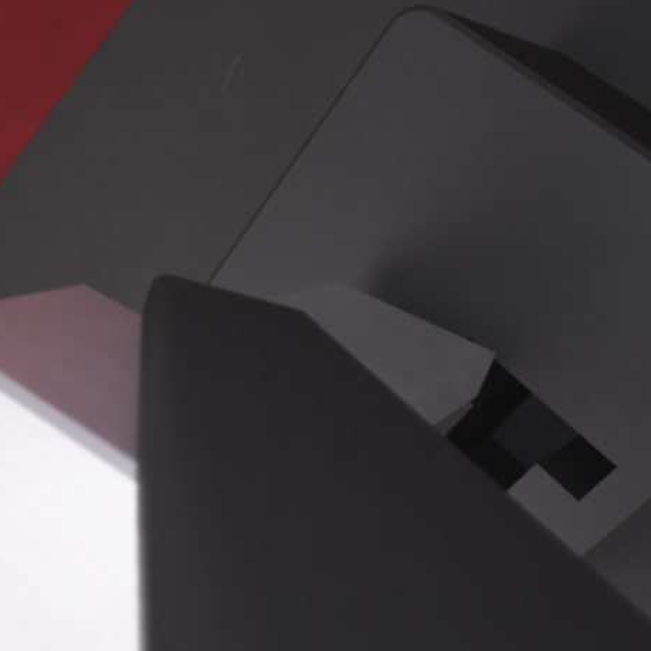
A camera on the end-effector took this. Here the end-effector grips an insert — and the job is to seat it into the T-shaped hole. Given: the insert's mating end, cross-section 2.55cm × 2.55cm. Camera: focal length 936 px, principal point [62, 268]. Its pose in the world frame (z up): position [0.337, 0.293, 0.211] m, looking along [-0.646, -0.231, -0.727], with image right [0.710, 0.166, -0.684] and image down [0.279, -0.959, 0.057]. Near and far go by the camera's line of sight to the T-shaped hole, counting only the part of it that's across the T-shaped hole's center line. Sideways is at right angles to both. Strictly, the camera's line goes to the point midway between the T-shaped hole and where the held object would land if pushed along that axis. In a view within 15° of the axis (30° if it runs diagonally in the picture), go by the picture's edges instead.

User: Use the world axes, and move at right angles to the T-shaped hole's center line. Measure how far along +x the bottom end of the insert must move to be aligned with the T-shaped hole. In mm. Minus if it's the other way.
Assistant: 15
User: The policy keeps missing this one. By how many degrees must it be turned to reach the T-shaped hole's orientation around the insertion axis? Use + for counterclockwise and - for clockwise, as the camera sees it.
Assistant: -17°
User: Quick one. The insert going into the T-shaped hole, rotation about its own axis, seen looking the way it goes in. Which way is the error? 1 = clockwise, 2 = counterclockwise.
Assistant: 2
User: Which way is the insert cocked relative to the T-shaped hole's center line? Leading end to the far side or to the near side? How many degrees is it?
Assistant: far side, 1°
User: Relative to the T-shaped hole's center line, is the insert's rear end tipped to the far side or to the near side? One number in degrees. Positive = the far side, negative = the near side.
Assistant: -1
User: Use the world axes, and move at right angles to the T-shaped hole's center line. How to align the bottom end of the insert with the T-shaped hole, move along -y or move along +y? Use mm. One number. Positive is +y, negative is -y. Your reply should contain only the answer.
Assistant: -6
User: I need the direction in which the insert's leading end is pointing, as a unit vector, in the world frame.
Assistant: [-0.06, 0.03, -1.00]
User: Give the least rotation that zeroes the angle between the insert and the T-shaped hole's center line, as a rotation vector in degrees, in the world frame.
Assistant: [-2, -4, 0]
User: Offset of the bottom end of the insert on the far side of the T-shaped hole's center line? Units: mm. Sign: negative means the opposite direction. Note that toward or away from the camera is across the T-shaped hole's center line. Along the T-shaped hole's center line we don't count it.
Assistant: 6
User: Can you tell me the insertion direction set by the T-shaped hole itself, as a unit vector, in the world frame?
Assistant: [0.00, 0.00, -1.00]
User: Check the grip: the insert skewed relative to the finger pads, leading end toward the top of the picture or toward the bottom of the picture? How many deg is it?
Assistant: up, 3°
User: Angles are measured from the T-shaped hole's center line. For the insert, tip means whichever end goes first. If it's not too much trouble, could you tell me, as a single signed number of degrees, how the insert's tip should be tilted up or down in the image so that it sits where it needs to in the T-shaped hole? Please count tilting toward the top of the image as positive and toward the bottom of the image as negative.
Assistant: -4°
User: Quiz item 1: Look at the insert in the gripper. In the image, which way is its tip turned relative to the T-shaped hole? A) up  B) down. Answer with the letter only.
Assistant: A
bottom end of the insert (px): [382, 388]
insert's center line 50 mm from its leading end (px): [216, 477]
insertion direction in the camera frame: [0.68, -0.06, 0.73]
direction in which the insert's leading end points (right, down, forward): [0.64, -0.11, 0.76]
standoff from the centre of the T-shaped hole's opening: 5 mm
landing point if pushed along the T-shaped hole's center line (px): [397, 383]
